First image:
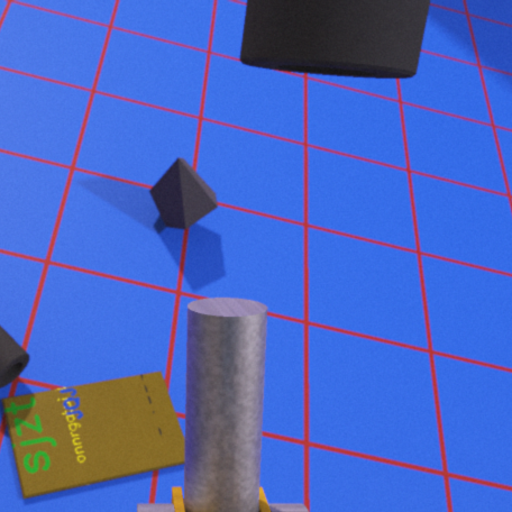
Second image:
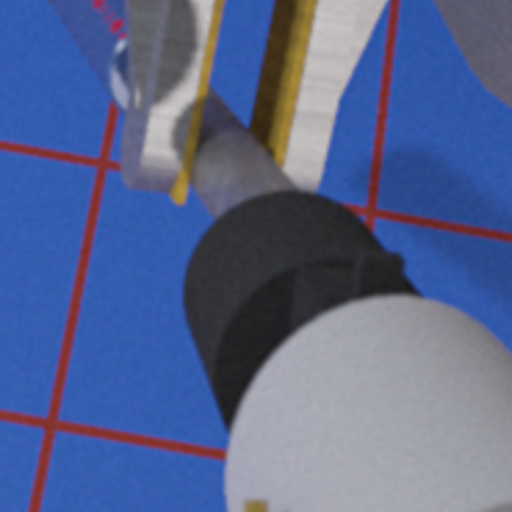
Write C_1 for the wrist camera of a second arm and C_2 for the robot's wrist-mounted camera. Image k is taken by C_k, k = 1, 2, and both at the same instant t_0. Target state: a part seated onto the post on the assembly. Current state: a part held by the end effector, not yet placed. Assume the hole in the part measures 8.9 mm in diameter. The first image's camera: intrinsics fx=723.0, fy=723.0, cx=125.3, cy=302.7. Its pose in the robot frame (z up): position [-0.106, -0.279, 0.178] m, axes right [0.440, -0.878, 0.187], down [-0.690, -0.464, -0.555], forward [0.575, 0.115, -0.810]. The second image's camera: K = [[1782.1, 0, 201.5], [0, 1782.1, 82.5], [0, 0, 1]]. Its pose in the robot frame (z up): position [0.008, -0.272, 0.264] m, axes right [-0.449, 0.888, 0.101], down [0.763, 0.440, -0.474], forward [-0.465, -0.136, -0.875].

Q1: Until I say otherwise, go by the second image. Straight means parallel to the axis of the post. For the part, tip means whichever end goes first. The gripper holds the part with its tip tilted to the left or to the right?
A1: The tip is tilted to the right.

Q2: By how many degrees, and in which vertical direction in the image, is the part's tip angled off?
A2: 3.2° down

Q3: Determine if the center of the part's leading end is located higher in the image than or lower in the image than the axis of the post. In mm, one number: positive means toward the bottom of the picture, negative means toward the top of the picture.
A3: -5.7
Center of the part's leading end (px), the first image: (325, 70)
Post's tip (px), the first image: (227, 306)
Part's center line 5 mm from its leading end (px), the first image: (334, 12)
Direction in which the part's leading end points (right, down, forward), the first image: [-0.09, 0.96, 0.27]
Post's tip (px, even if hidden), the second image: (290, 249)
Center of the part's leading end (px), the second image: (285, 289)
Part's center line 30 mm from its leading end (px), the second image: (373, 448)
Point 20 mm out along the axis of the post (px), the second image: (355, 335)
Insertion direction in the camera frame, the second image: [-0.21, -0.25, 0.94]
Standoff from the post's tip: 23.4 mm
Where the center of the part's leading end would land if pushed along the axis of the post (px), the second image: (217, 193)
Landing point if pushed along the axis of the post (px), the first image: (310, 316)

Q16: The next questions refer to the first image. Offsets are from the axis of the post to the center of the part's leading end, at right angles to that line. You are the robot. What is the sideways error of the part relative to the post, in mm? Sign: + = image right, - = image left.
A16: +8.4 mm
